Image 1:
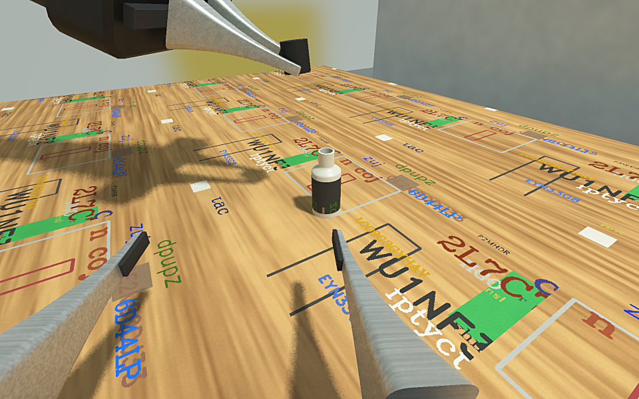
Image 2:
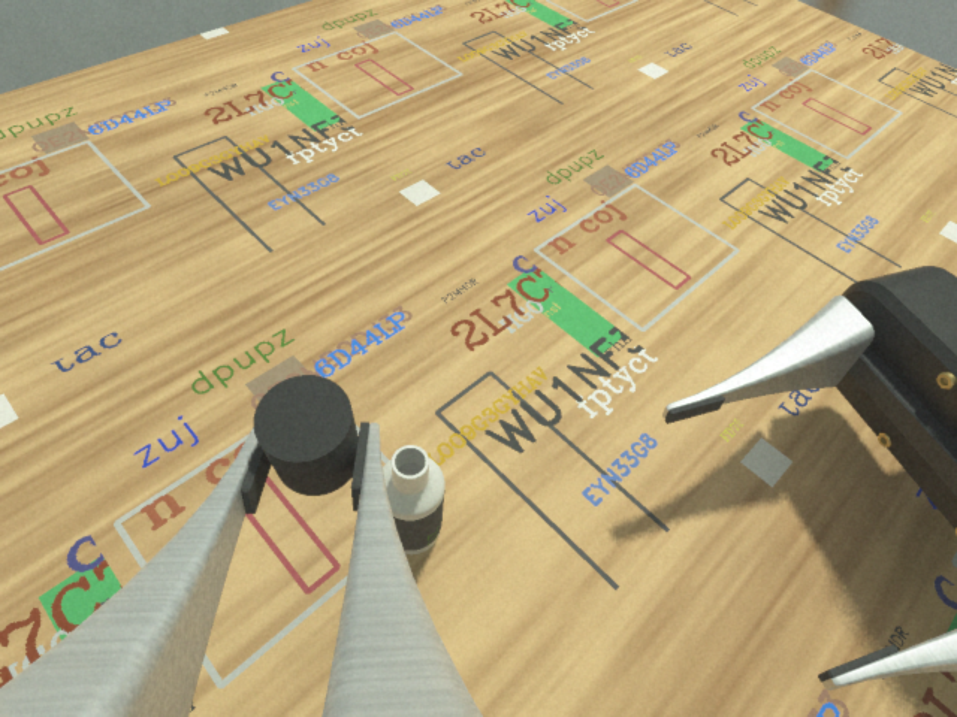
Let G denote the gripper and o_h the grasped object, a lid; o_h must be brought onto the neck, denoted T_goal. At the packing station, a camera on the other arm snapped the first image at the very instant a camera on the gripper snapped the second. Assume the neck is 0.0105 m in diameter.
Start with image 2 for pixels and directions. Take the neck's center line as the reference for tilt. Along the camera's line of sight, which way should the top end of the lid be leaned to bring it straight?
Away from the camera
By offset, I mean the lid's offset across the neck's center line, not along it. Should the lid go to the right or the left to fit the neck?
It should go to the right.
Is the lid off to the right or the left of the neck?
It's off to the left.
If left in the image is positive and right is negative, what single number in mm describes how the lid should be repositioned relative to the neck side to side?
-20.3 mm
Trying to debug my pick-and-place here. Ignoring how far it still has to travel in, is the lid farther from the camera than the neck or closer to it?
Closer
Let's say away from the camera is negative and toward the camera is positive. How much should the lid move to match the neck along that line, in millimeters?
-17.4 mm
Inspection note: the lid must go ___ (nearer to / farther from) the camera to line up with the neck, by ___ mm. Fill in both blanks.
Farther from, 17.4 mm
